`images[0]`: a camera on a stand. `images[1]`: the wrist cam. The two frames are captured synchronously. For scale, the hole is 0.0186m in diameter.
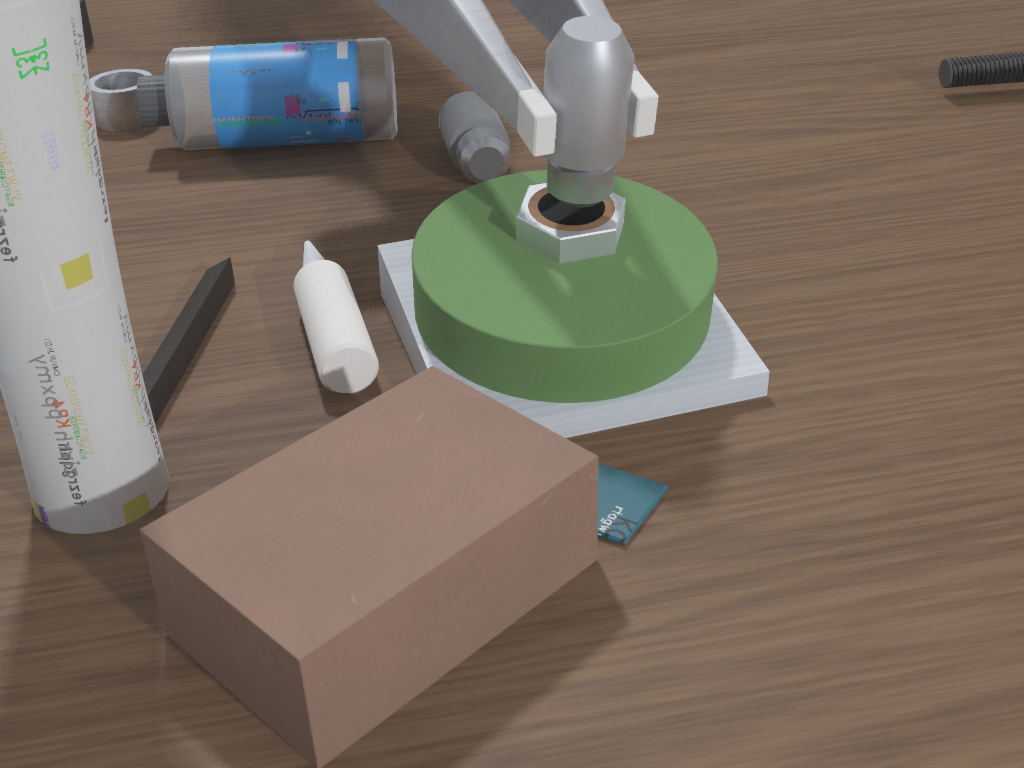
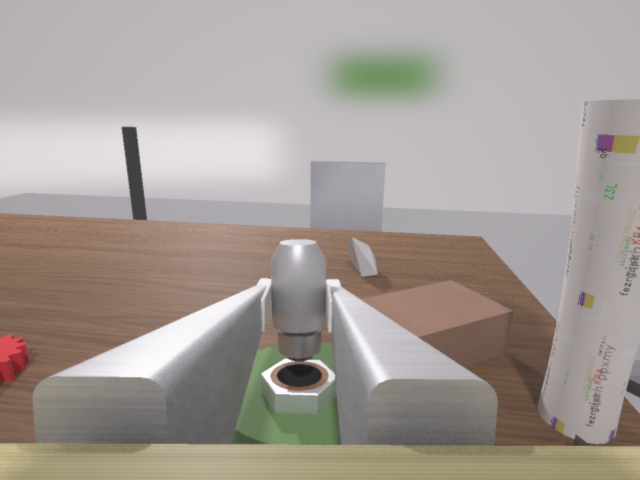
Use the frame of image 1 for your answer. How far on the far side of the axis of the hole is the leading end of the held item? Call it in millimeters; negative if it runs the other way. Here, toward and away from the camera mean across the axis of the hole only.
-4
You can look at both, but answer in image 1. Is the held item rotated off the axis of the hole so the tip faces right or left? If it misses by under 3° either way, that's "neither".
neither
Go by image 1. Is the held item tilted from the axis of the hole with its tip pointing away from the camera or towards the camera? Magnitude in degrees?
0°
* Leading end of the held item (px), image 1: (579, 194)
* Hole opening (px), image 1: (571, 206)
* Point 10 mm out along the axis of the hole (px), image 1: (572, 175)
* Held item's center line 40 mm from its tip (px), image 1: (589, 56)
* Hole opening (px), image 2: (299, 374)
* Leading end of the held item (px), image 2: (300, 354)
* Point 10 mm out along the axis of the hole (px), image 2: (299, 351)
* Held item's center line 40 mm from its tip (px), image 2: (298, 260)
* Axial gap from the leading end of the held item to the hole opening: 7 mm
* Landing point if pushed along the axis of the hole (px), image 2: (299, 369)
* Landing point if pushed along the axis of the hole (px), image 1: (578, 215)
